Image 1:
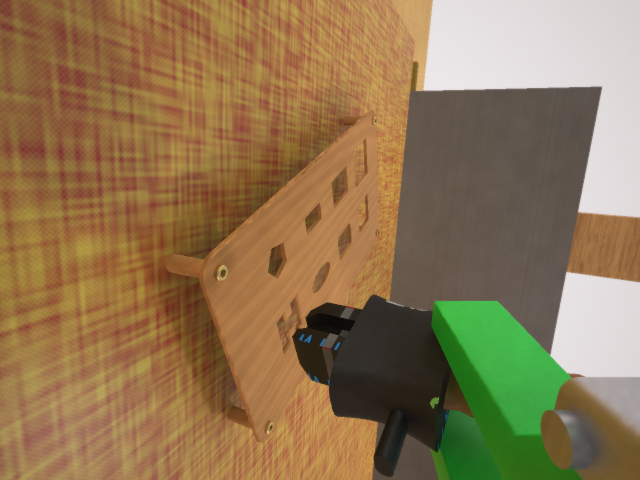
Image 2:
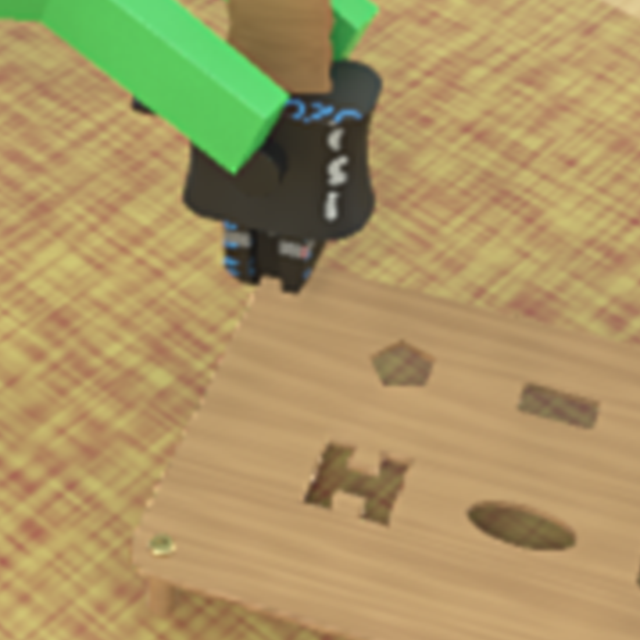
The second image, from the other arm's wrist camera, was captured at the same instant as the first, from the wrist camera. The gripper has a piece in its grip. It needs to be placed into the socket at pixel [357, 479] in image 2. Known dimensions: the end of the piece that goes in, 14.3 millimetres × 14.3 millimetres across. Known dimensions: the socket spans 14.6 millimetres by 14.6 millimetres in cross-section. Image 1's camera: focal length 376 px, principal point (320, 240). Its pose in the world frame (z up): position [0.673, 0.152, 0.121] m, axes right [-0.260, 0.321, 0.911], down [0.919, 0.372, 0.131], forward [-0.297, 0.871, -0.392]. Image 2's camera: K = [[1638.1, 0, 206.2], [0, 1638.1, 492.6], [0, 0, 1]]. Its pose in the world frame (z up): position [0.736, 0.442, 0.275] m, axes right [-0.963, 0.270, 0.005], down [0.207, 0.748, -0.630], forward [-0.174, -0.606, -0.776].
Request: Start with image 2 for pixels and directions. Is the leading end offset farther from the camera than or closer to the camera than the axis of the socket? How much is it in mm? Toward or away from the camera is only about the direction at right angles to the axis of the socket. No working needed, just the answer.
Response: Farther, 28.0 mm
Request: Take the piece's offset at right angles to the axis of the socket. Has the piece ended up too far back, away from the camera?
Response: Yes
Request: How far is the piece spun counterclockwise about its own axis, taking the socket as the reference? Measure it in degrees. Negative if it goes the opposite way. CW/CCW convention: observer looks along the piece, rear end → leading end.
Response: 0
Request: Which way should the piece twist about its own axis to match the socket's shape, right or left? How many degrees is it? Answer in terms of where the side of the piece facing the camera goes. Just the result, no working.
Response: 0 degrees
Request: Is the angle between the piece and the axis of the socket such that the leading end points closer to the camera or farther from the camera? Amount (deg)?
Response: Closer, 4 degrees
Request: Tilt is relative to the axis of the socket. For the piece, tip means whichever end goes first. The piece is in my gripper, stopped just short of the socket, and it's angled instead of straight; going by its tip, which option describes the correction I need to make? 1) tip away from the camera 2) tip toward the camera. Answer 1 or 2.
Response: 1
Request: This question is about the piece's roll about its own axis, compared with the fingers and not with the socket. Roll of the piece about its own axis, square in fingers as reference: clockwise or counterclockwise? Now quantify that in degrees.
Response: Counterclockwise, 14 degrees
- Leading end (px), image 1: (305, 336)
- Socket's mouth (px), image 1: (290, 323)
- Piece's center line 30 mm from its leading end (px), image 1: (417, 366)
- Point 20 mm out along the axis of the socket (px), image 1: (341, 336)
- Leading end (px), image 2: (278, 271)
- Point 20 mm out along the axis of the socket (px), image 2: (366, 399)
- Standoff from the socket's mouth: 20.1 mm
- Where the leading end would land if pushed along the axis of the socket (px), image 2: (273, 353)
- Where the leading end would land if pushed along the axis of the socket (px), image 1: (242, 320)
